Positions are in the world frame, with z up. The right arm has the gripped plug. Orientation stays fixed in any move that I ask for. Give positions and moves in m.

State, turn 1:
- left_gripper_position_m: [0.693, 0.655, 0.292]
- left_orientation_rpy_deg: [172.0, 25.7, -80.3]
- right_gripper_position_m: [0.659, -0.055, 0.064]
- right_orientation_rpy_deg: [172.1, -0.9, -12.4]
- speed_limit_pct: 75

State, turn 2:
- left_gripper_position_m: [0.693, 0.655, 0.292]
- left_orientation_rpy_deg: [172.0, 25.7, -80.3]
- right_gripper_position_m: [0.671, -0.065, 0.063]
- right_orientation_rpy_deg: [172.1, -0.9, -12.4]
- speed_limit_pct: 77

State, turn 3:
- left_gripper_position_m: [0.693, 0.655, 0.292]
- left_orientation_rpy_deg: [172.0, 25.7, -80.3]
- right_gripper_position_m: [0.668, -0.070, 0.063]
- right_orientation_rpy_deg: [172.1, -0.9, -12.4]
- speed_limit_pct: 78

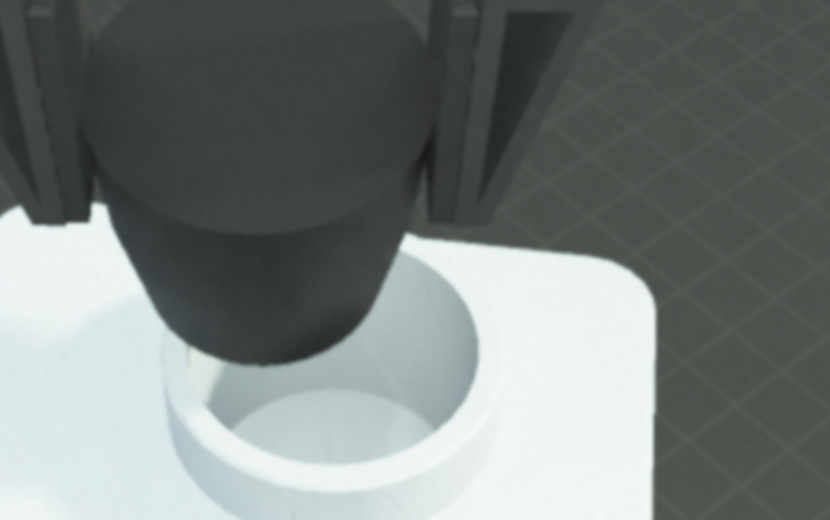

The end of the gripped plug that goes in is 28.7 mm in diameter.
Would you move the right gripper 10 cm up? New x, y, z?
[0.668, -0.070, 0.163]
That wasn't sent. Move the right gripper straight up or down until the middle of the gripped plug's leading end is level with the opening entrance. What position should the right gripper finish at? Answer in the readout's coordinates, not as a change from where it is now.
[0.668, -0.070, 0.054]
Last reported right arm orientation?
[172.1, -0.9, -12.4]
